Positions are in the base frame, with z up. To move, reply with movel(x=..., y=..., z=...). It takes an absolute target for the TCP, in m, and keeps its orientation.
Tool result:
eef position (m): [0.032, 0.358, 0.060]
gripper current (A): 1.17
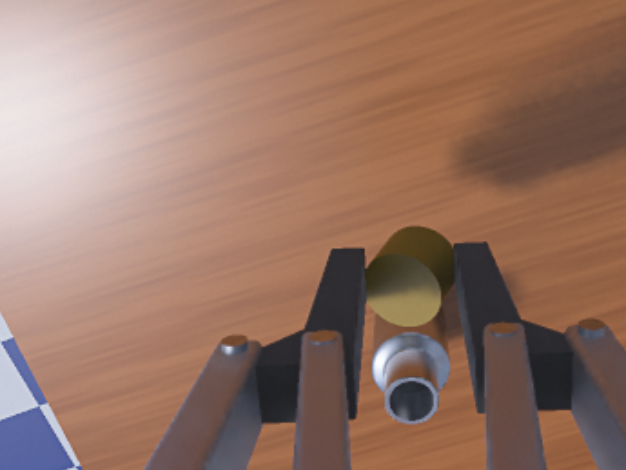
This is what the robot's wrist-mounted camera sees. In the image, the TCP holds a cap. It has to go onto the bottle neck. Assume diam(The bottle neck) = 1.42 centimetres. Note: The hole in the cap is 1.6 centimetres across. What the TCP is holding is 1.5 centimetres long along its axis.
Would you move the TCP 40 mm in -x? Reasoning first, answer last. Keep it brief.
Now at [0.032, 0.358, 0.060]
Move by [-0.040, 0.000, 0.000]
x: 0.032 - 0.040 = -0.008
y: 0.358 + 0.000 = 0.358
z: 0.060 + 0.000 = 0.060
Final answer: movel(x=-0.008, y=0.358, z=0.060)
